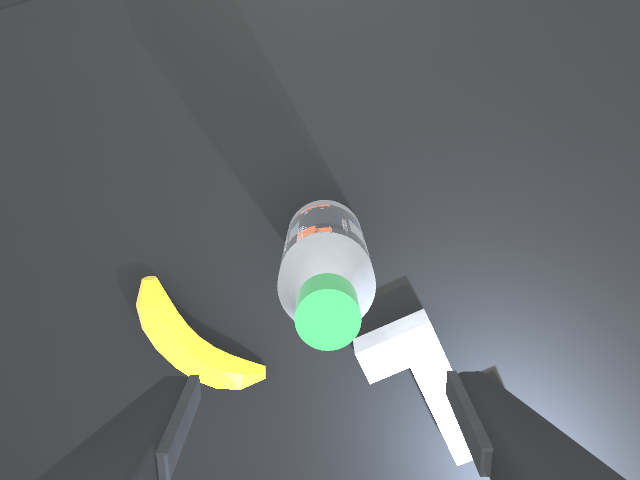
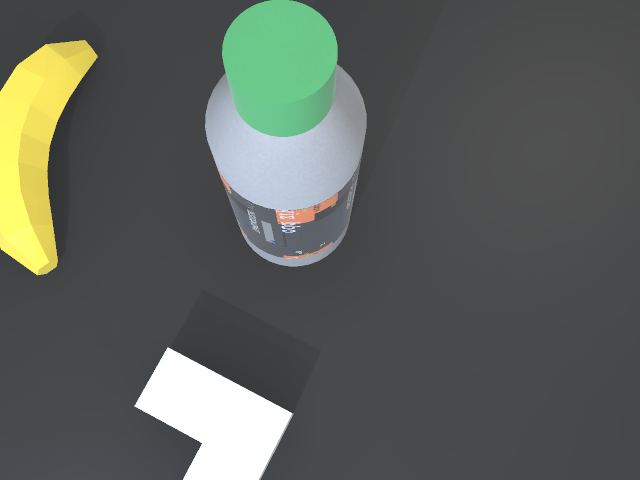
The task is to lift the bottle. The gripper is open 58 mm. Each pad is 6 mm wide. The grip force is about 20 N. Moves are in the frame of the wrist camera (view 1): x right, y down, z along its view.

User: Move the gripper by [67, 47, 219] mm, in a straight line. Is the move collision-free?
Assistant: Yes
